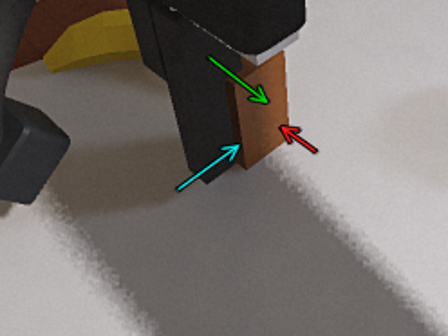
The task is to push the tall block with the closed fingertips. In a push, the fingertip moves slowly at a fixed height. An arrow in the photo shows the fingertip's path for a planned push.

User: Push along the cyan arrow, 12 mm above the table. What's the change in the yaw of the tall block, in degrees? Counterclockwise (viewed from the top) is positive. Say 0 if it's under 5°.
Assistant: 0
